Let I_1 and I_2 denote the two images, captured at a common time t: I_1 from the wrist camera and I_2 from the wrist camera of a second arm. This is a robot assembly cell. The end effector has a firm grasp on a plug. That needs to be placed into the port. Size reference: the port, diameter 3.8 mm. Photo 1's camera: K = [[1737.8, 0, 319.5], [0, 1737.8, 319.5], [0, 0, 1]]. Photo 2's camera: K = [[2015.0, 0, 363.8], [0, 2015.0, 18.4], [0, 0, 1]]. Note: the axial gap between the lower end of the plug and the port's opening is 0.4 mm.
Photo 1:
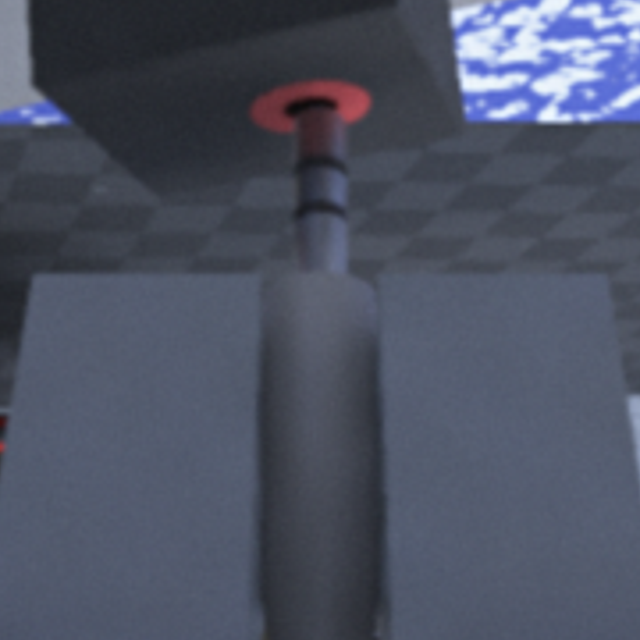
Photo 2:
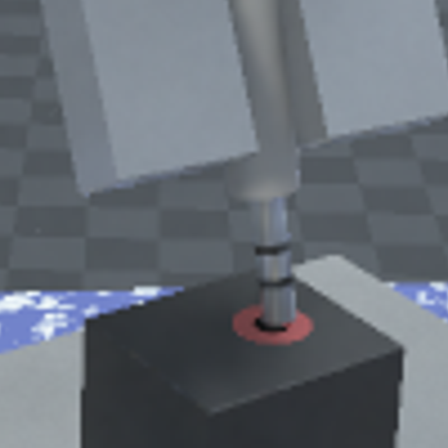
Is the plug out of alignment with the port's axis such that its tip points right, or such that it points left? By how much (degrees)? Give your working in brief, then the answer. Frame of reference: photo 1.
Tip at [320, 116]
30 mm back along its center line: [320, 535]
If it were straight, that would be at [368, 559]
The difference has a component of 45.1 px left
At about 16.5 px/mm, that's 45.1 / 16.5 = 2.7 mm
Its tail end leans asin(2.7 / 30) = 5° that way, so its tip points right
Answer: right, 5 degrees
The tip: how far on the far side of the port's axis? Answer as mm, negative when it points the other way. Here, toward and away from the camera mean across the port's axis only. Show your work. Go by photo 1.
Photo 1: tip at [320, 116], port at [310, 107]
Photo 2: tip at [280, 323], port at [271, 324]
Let g be the gap along the axis, d the offset away from photo 1's camera, and s the offset to the right in photo 1
s ≈ 0.6 mm
In photo 1 it looks 0.7 mm out along the axis: 0.91 g + 0.4 d = 0.7
In photo 2 it looks 0.2 mm out along the axis: 0.88 g - 0.43 d + 0.2 s = 0.2
Solving: g = 0.4 mm, d = 0.7 mm
Answer: 0.7
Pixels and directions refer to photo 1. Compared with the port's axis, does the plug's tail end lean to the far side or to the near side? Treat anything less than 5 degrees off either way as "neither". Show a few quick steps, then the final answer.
If it were straight, the plug would be seen about 66° from end-on
It's seen about 55° from end-on
Its tail end leans 66 - 55 = 11° to the near side, so its tip points to the far side
Answer: near side
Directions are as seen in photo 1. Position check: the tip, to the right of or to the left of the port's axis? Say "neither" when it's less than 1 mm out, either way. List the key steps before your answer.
Tip at [320, 116], port at [310, 107]
Gap along the axis ≈ 0.4 mm
Pushed straight in, it lands at [319, 111]
Its miss has a component of 8.6 px right
Scale that way ≈ 14.91 px/mm
Offset = 8.6 / 14.91 = 0.6 mm
Answer: neither
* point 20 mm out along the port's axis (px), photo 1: [341, 395]
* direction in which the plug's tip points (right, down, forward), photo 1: [0.00, -0.88, 0.48]
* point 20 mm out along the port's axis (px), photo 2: [283, 141]
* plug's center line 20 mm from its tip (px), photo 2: [258, 130]
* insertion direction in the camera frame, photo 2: [-0.07, 0.94, 0.33]
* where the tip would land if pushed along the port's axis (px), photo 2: [280, 327]
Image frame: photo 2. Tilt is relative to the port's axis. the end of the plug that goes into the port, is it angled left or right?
right
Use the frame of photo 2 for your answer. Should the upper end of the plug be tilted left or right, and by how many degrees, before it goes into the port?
Right, 10 degrees
